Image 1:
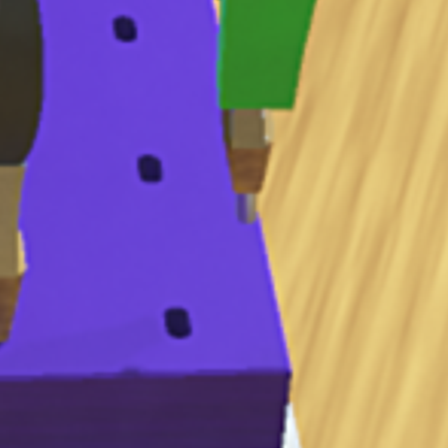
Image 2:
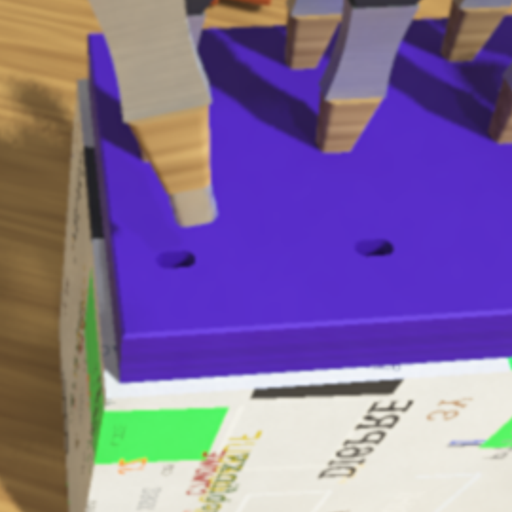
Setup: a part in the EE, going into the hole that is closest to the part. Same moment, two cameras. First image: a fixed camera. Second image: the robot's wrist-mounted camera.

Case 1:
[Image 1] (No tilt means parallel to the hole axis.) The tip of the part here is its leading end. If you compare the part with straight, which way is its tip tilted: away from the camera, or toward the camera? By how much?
Away from the camera, 16.2 degrees
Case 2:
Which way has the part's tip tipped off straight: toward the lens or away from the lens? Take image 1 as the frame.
Away from the lens, by 16.2°.
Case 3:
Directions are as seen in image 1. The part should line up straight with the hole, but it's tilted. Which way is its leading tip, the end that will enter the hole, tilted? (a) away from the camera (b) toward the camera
a
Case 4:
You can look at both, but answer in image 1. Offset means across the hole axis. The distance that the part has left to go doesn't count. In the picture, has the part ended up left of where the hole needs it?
No
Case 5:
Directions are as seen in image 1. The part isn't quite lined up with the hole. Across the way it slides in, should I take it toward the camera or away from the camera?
toward
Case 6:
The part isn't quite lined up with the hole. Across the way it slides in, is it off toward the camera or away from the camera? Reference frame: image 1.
away
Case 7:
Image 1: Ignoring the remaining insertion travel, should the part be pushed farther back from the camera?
No.
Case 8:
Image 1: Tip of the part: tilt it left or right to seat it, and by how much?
Left by 3.4°
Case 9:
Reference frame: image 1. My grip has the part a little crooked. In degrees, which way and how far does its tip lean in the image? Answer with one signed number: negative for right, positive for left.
-3.4°
